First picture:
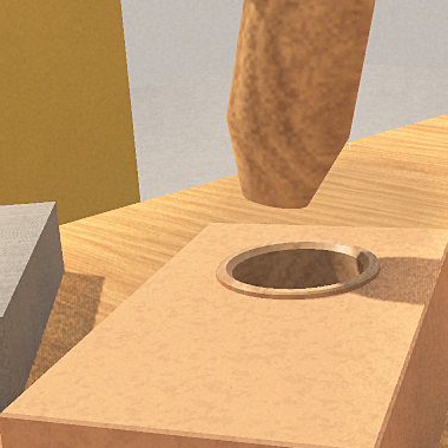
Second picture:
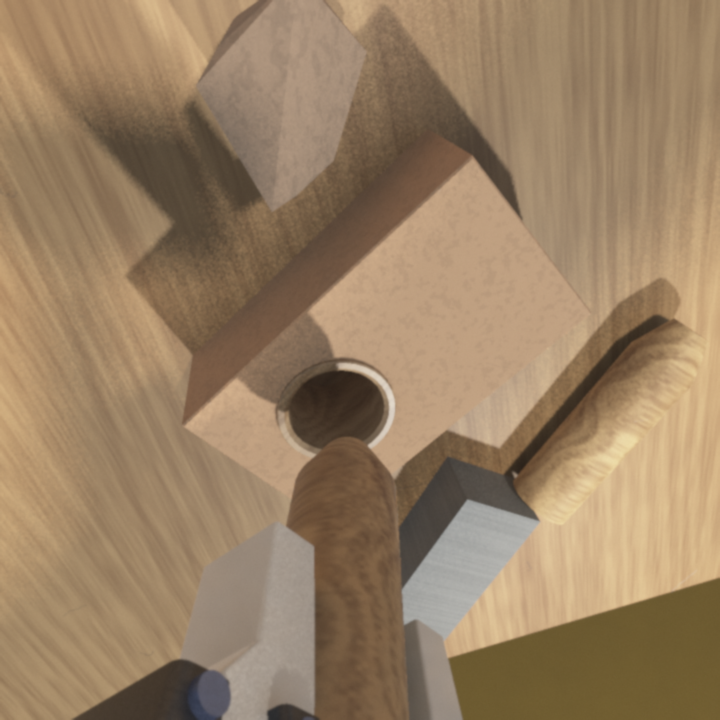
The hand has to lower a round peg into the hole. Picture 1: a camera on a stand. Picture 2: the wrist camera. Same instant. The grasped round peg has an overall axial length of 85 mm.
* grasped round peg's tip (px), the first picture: [275, 198]
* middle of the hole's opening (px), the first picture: [297, 263]
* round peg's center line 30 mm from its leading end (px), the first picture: [300, 50]
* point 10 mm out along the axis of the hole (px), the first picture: [295, 216]
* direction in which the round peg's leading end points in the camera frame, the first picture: [-0.14, 0.93, 0.34]
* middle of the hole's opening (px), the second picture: [337, 414]
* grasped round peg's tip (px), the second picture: [347, 459]
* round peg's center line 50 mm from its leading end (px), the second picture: [336, 608]
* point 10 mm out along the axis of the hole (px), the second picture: [342, 435]
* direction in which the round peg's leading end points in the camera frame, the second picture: [0.02, -0.41, 0.91]
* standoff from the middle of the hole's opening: 12.7 mm
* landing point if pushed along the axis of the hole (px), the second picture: [341, 430]
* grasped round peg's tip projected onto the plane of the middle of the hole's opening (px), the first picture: [278, 257]

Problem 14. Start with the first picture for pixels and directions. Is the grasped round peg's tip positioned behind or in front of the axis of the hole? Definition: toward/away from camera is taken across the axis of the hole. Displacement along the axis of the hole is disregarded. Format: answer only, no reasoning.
behind

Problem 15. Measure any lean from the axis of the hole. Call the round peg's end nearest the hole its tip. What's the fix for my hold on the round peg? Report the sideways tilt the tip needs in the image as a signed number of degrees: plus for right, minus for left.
12°

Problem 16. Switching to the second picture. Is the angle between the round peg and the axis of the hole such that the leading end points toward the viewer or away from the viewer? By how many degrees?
away, 8°

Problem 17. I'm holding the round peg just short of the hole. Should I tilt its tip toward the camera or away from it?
Toward the camera.

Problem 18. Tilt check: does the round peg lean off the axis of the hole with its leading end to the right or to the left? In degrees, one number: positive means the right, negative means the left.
9

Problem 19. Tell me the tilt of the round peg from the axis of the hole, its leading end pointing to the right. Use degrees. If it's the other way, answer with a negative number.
9

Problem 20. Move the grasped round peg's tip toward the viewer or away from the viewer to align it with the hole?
toward
